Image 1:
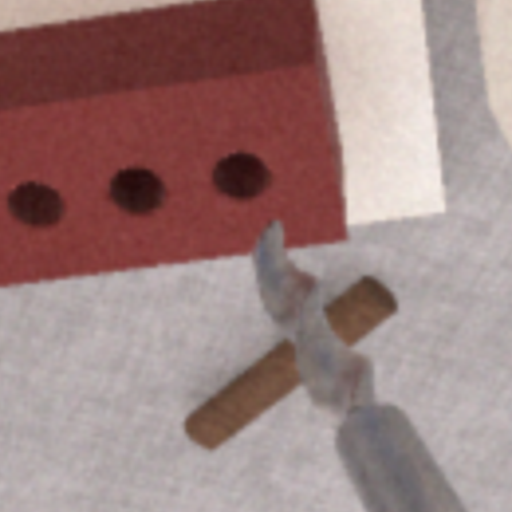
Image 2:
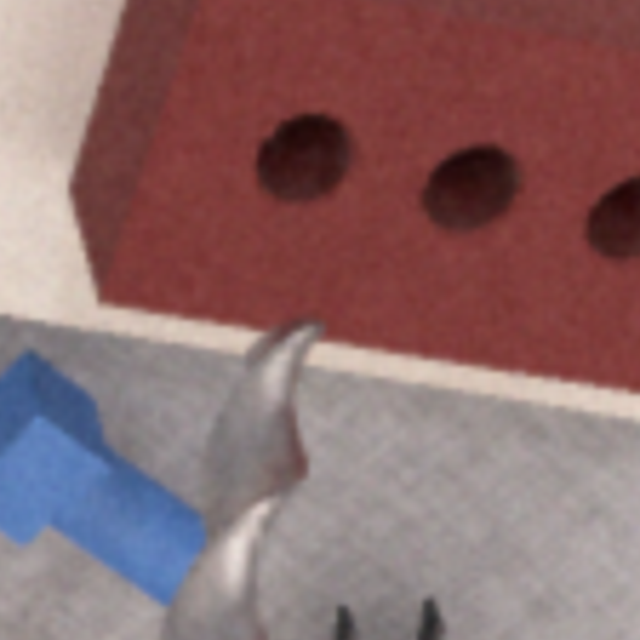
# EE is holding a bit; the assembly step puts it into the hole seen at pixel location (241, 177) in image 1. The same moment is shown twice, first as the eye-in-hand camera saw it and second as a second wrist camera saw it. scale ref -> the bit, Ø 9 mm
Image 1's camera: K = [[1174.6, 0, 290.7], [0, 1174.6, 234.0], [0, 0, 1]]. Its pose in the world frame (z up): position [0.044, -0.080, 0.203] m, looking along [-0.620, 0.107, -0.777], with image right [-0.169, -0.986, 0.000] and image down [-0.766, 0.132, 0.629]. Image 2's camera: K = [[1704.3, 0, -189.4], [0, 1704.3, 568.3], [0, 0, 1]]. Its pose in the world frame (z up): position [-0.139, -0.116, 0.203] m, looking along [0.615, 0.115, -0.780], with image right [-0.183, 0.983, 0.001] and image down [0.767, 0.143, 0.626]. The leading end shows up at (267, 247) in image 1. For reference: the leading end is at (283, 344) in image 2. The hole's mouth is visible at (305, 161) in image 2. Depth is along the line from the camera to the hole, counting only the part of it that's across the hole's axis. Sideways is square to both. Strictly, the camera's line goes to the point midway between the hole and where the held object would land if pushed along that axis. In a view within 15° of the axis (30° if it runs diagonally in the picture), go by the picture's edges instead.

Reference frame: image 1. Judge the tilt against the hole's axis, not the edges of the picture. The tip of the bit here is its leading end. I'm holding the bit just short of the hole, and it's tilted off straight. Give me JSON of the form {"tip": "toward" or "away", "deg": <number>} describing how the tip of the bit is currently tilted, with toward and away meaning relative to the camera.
{"tip": "away", "deg": 16}

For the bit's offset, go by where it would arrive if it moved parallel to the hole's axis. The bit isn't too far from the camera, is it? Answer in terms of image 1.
No, it isn't.

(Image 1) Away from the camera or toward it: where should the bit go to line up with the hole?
Away from it

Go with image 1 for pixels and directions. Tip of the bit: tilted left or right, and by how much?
Left by 13°
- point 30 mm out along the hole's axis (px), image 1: (234, 294)
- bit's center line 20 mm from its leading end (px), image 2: (251, 489)
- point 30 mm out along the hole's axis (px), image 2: (380, 308)
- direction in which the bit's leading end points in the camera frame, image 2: [0.31, -0.71, 0.64]
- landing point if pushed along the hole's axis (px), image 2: (226, 207)
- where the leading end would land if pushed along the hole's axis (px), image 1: (270, 142)
